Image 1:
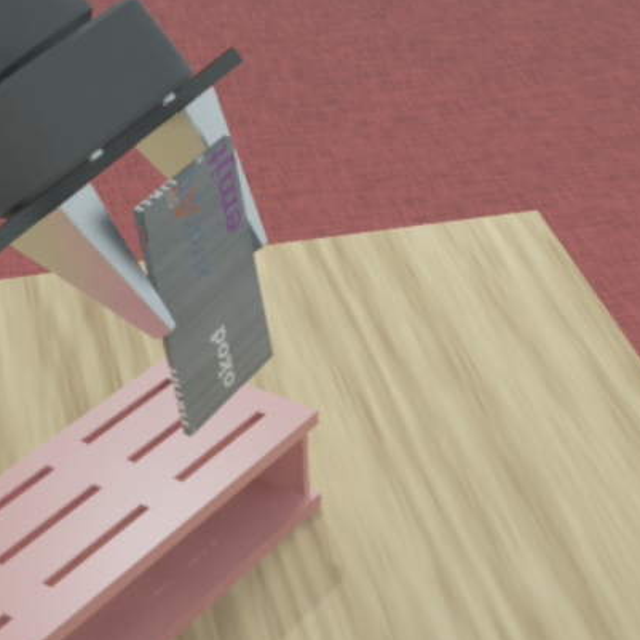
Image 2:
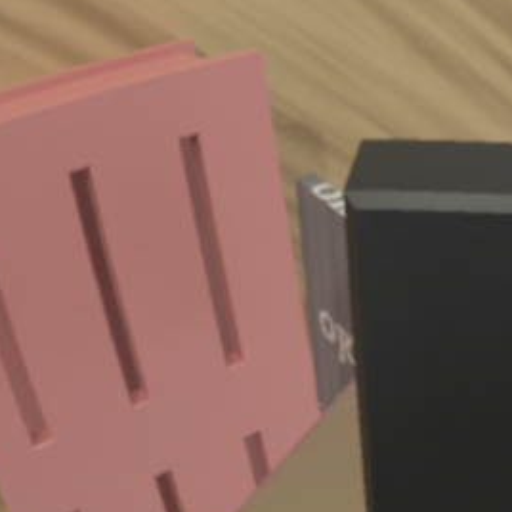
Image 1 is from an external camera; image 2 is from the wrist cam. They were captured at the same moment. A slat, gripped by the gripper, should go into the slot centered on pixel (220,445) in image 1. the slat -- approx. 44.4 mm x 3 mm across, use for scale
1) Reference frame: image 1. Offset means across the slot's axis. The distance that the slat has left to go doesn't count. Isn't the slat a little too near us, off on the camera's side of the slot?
Yes
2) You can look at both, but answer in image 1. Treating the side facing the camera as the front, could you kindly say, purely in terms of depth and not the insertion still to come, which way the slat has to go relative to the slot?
Toward the back
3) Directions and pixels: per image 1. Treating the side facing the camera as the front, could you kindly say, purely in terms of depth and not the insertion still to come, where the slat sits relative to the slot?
In front of it
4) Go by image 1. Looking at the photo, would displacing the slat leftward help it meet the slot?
Yes
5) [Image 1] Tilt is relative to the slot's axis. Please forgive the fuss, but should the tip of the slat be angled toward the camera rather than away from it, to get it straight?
Yes
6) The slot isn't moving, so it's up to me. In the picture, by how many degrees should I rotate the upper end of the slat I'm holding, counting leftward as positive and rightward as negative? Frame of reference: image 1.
-6.8°
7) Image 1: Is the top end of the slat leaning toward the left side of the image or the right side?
Left side
